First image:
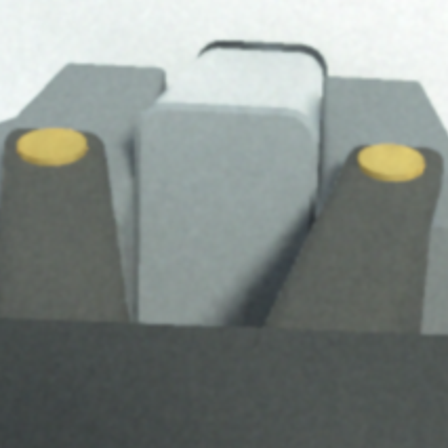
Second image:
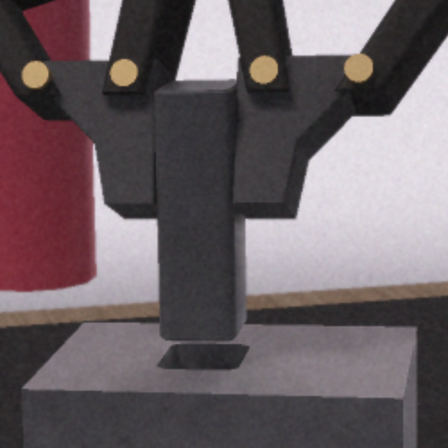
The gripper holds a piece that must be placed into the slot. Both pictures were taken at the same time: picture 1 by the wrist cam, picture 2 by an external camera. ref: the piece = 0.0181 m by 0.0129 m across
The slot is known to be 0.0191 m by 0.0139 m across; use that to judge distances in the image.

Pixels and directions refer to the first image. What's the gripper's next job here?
It's lined up and straight, so guide it straight in.
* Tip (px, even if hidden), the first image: (256, 138)
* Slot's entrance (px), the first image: (259, 132)
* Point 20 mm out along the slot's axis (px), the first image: (248, 165)
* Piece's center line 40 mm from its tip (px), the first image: (226, 225)
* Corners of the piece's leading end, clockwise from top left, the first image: (199, 52), (318, 58), (311, 222), (196, 217)
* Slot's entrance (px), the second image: (204, 356)
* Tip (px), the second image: (204, 329)
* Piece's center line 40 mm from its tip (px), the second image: (199, 95)
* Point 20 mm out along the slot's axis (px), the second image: (201, 241)
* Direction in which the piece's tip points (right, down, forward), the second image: [0.05, 0.98, 0.22]
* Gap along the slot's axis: 4.6 mm
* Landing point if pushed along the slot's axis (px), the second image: (204, 356)
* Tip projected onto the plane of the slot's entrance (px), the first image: (259, 132)
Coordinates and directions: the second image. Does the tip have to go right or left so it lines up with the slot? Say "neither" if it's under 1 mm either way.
neither
